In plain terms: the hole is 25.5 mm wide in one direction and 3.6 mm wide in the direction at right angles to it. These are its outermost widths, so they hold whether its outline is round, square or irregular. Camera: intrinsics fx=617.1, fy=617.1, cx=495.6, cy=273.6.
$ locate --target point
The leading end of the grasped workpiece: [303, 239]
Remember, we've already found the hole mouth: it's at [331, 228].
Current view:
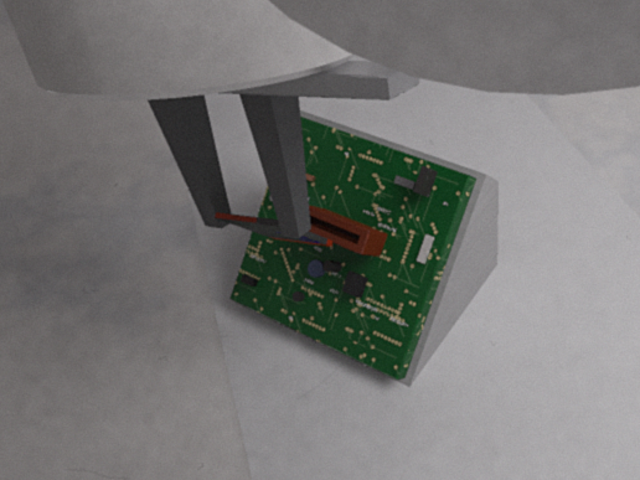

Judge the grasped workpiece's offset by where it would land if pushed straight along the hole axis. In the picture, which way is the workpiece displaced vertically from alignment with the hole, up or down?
Down

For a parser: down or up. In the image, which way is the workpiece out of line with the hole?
down

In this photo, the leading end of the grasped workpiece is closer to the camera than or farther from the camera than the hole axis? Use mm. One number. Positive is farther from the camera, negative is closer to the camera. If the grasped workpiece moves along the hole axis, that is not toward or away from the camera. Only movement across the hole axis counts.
4

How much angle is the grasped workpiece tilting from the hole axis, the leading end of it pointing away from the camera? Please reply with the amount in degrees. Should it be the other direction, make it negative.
2

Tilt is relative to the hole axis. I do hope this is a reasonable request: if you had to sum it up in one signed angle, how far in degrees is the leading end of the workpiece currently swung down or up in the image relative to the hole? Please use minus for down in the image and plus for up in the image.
-7°

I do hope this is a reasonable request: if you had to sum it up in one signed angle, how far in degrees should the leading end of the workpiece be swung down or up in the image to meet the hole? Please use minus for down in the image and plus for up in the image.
+7°

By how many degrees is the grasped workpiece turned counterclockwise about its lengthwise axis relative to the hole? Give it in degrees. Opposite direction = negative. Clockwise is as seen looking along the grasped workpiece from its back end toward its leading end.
13

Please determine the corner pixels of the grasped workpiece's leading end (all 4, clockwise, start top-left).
[275, 233], [332, 240], [331, 246], [274, 239]

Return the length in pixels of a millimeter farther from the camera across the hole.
2.3

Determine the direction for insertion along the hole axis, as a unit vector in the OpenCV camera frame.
[0.31, 0.03, 0.95]

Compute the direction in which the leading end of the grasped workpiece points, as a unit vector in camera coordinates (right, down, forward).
[0.25, 0.15, 0.96]

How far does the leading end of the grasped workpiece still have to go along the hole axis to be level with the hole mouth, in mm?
10 mm

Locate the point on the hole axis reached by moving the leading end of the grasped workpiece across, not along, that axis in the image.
[314, 225]

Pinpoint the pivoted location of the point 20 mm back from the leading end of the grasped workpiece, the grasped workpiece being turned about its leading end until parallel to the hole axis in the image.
[266, 234]

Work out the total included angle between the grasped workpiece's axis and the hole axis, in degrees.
8
